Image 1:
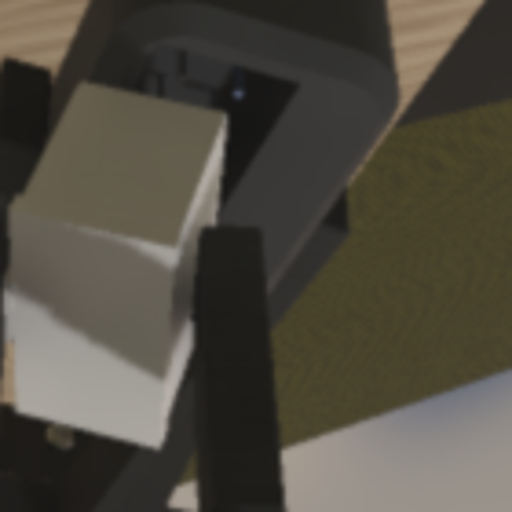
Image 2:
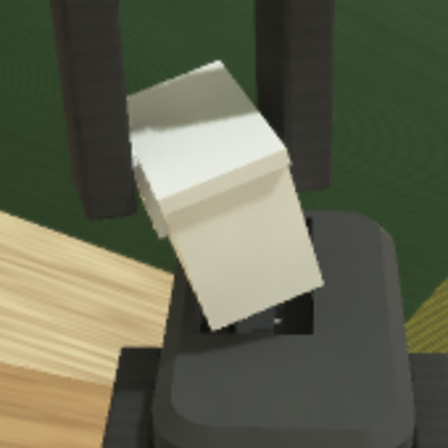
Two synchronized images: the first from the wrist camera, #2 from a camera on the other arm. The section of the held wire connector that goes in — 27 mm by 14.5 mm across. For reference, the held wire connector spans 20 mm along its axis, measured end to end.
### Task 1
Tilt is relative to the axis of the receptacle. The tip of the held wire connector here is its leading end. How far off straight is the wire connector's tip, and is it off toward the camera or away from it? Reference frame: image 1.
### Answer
5°, away from the camera
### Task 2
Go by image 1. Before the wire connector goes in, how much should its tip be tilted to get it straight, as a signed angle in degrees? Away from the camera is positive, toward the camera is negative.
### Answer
-5°
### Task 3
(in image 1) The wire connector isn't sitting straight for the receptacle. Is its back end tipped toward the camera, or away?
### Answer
Toward
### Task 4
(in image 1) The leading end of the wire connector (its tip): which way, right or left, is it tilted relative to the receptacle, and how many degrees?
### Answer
Right, 15°
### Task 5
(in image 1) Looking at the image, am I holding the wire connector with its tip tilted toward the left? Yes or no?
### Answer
No
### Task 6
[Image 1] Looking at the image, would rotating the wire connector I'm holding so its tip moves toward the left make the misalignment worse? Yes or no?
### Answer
No
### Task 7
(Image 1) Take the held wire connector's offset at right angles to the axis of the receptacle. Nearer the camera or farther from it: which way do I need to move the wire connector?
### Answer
Nearer the camera.
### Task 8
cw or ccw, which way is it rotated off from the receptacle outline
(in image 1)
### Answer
ccw
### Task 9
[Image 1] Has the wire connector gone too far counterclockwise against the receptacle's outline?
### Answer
Yes
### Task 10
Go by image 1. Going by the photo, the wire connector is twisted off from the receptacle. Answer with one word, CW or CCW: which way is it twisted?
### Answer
CCW
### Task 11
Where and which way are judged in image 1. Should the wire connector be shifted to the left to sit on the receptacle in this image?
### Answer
No
